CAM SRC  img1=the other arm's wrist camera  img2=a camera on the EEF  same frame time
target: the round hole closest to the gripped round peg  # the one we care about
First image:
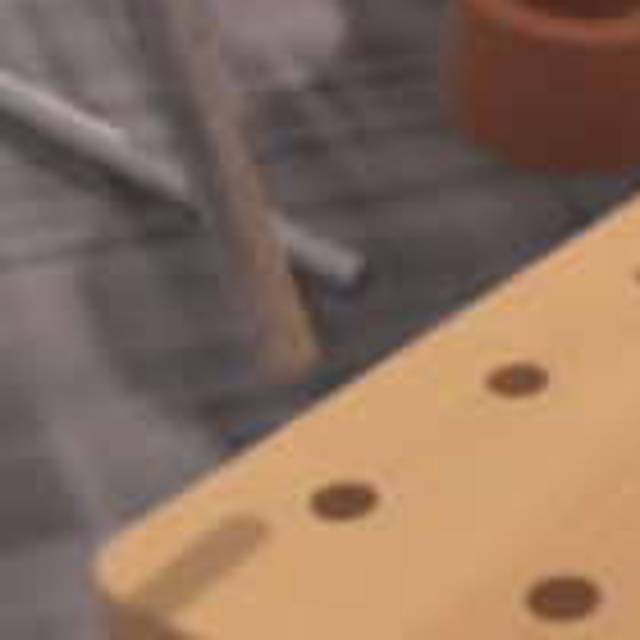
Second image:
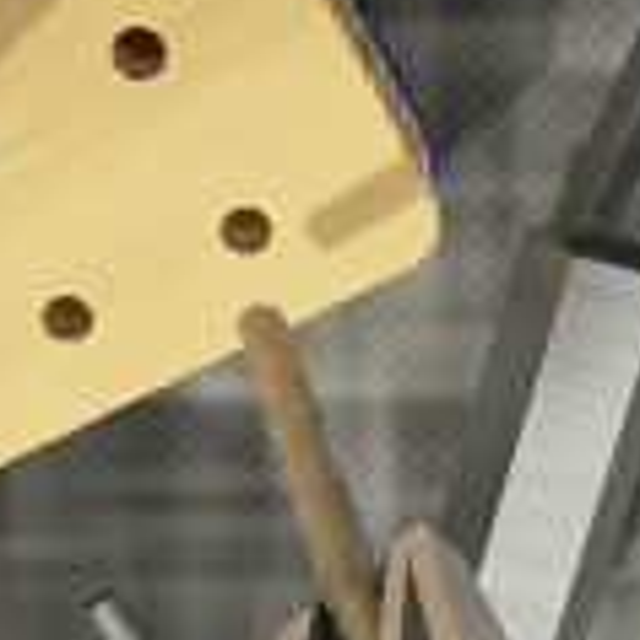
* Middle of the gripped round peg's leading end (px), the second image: [261, 324]
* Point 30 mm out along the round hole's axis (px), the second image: [240, 373]
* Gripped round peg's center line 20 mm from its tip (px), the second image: [300, 436]
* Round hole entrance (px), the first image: [343, 501]
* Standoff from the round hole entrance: 9.9 mm
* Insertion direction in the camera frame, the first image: [0.10, 0.84, 0.53]
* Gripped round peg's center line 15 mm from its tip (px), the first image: [221, 178]
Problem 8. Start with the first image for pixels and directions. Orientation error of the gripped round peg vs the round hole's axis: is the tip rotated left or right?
Right
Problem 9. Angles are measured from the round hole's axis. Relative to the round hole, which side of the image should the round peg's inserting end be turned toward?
Left
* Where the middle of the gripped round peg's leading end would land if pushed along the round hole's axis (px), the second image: [261, 280]
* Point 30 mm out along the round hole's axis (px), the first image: [294, 124]
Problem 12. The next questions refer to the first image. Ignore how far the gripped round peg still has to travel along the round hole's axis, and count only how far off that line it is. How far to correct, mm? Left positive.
-2.7 mm
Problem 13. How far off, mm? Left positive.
2.7 mm
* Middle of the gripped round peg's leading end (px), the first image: [286, 357]
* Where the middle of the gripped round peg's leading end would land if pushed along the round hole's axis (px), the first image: [302, 470]
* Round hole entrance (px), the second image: [246, 230]
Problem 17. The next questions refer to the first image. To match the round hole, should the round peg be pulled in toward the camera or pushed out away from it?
Pulled in
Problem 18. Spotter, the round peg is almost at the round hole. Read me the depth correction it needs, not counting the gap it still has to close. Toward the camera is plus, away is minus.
+4.9 mm
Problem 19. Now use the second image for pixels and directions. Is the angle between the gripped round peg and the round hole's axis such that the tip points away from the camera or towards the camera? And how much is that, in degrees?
2° towards
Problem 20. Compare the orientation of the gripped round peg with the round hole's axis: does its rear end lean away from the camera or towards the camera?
Away
